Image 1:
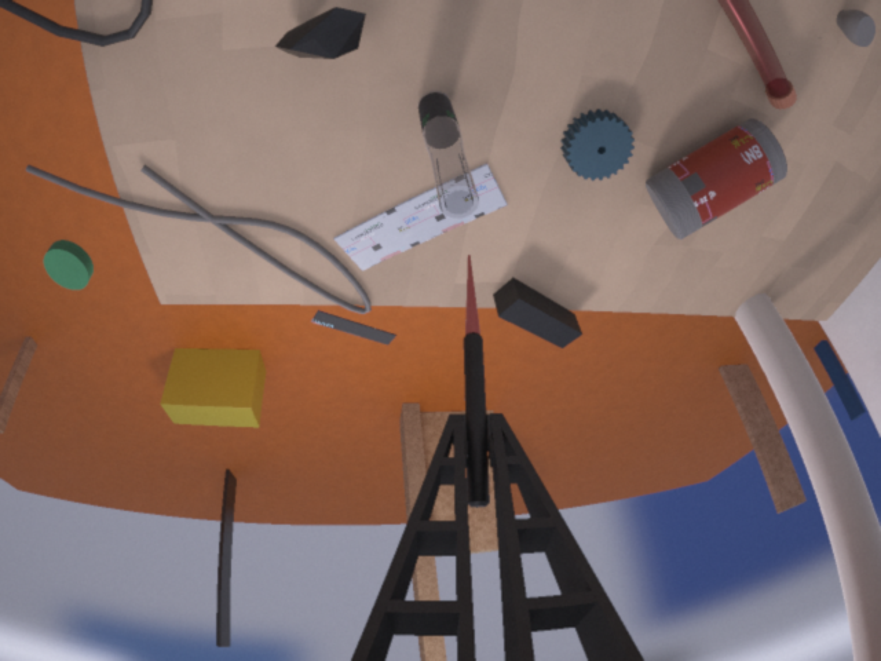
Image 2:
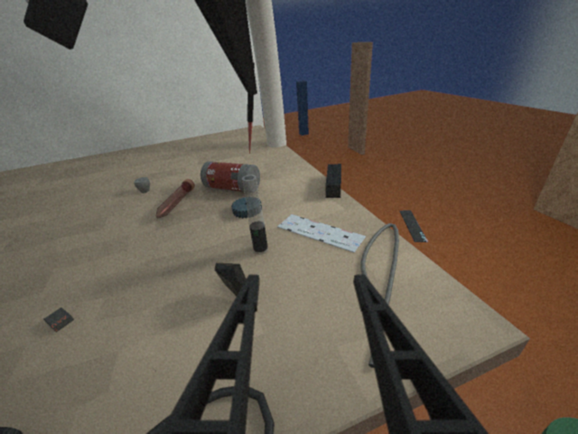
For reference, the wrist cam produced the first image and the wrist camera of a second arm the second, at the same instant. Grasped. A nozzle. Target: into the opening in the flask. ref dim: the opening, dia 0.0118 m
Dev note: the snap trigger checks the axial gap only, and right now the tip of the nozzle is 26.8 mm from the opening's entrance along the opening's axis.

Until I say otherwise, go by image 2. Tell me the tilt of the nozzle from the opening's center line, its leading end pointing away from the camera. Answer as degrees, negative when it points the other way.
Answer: 3
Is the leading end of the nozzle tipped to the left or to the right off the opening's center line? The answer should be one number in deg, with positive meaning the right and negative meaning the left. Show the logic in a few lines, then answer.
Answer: Leading end at (249, 153)
50 mm back along its center line: (250, 104)
If it were straight, that would be at (242, 104)
The difference has a component of 8.2 px to the right
At about 1.03 px/mm, that's 8.2 / 1.03 = 8.0 mm
Its rear end leans asin(8.0 / 50) = 9° that way, so its leading end points to the left
=> -9
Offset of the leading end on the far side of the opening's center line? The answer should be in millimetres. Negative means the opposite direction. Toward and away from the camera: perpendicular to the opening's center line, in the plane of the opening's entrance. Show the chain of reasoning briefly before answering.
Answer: Image 2: leading end at (249, 153), opening at (249, 177)
Image 1: leading end at (469, 255), opening at (459, 202)
Let g be the gap along the axis, d the offset away from image 2's camera, and s the offset to the right in image 2
s ≈ 4.6 mm
In image 2 it looks 25.2 mm out along the axis: 0.92 g + 0.4 d = 25.2
In image 1 it looks -1.1 mm across the axis (right is positive): 0.85 d - 0.53 s = -1.1
Solving: g = 26.7 mm, d = 1.6 mm
=> 1.6
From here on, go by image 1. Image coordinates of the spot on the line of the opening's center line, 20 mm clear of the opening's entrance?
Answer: (466, 233)
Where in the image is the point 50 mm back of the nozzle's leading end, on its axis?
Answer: (474, 383)
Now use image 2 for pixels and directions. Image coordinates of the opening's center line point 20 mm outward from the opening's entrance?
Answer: (246, 160)
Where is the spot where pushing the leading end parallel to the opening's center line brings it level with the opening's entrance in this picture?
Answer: (253, 176)
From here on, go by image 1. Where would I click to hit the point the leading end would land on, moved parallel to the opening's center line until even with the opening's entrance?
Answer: (458, 212)
